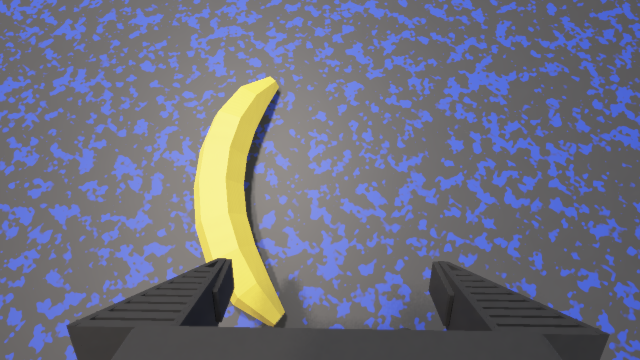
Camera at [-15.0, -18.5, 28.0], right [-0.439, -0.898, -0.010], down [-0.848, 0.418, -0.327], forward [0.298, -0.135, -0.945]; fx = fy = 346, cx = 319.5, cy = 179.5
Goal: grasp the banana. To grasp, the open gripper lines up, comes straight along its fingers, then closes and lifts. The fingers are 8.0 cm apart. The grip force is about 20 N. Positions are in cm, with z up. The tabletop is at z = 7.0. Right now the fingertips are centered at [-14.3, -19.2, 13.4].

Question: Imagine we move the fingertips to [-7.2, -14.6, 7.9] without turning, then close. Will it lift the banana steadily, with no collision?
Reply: Yes.
